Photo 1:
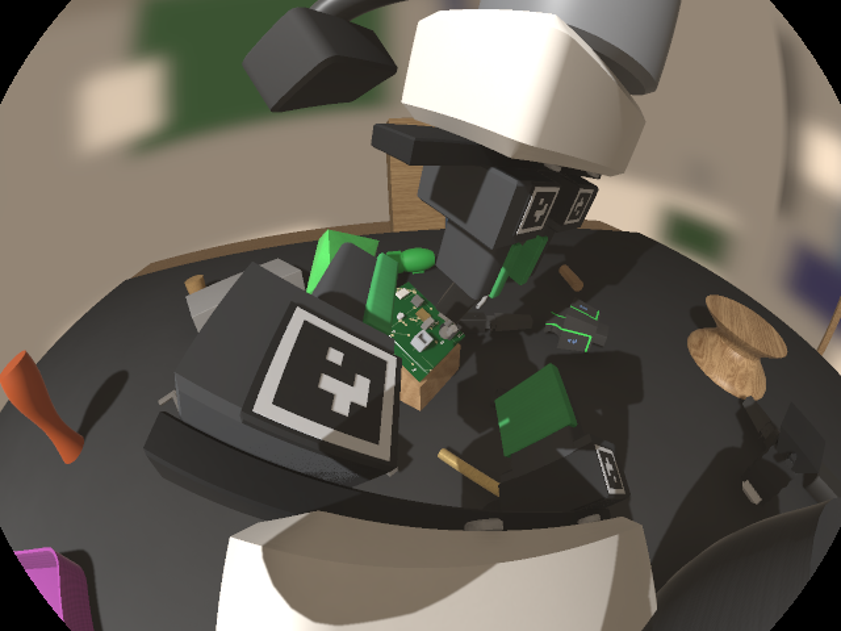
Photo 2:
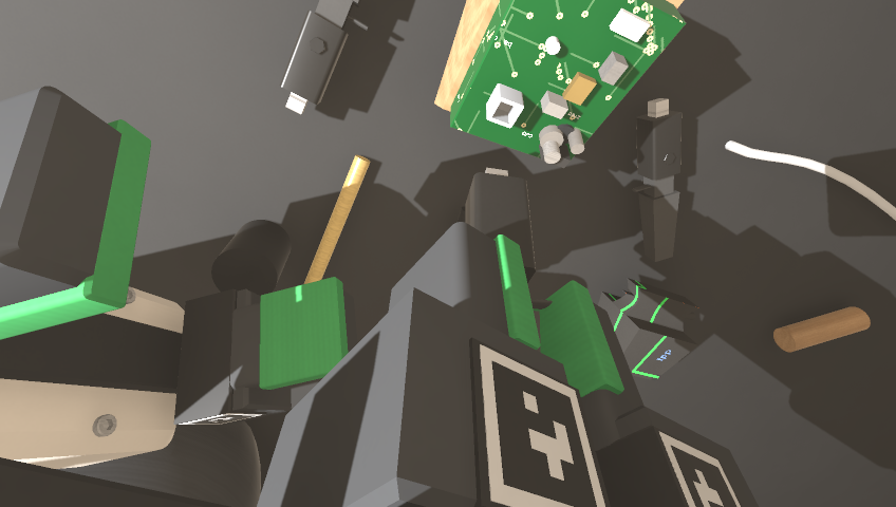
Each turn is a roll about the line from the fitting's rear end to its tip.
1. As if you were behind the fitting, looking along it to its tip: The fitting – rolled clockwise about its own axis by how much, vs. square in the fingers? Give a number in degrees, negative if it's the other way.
-27
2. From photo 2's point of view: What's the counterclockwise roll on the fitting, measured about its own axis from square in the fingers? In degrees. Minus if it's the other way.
+27
